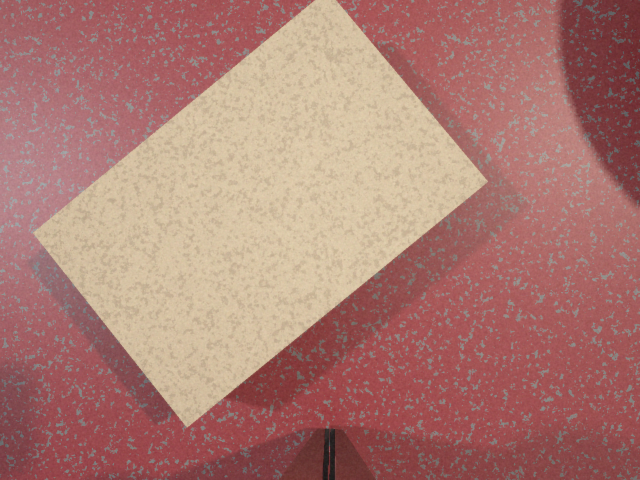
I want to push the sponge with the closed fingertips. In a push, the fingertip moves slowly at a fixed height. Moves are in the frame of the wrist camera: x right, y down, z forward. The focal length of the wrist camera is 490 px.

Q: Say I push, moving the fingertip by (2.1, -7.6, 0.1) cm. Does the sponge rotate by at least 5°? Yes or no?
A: Yes

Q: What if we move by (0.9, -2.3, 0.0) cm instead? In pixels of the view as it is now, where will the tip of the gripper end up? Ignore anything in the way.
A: (359, 362)
